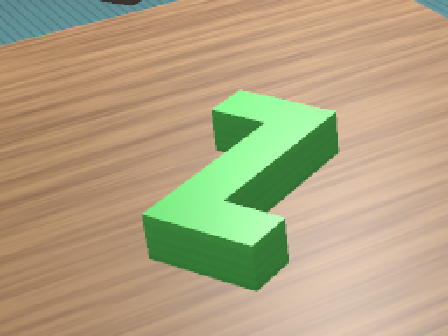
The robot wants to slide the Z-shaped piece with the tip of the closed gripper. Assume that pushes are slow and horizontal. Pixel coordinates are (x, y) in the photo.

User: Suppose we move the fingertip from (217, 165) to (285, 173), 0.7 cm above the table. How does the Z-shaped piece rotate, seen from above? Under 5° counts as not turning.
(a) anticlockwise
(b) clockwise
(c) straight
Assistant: b

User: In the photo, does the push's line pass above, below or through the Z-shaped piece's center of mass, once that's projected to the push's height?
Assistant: Above it
